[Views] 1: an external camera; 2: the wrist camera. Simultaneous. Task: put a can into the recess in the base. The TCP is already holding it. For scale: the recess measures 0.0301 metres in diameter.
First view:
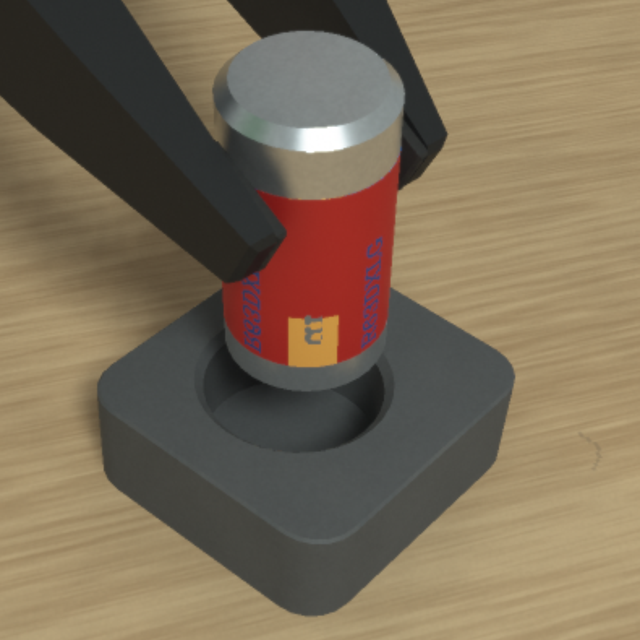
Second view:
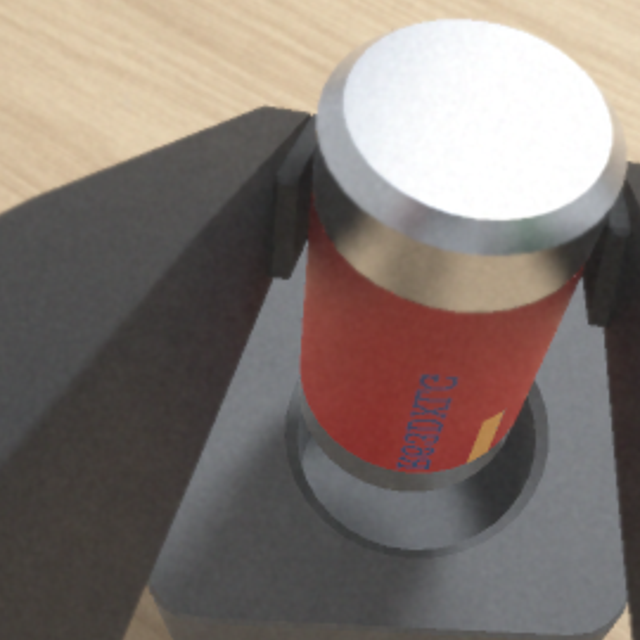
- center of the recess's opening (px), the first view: (294, 378)
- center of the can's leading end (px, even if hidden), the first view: (305, 340)
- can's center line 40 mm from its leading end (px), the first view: (308, 134)
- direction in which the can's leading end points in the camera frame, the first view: [-0.04, 0.61, 0.79]
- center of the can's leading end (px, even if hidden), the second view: (407, 392)
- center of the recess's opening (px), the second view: (419, 423)
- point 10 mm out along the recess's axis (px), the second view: (424, 384)
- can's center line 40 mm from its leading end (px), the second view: (461, 180)
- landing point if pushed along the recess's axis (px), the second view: (404, 420)
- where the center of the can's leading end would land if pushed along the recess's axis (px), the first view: (303, 373)
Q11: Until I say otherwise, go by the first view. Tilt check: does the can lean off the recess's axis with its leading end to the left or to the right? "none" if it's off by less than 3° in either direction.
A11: none
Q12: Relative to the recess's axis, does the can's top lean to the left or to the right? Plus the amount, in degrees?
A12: left, 2°
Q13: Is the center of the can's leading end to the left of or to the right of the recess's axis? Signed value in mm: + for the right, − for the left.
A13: +1
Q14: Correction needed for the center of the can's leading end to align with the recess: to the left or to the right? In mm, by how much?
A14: left, 1 mm
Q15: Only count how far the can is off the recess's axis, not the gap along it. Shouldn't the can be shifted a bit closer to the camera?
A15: Yes
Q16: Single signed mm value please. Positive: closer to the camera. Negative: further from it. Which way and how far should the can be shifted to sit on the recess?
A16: 1
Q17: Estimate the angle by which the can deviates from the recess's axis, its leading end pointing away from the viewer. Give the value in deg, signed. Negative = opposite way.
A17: +3
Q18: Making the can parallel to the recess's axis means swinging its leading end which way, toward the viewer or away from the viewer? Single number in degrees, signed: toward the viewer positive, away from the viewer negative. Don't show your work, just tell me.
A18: +3
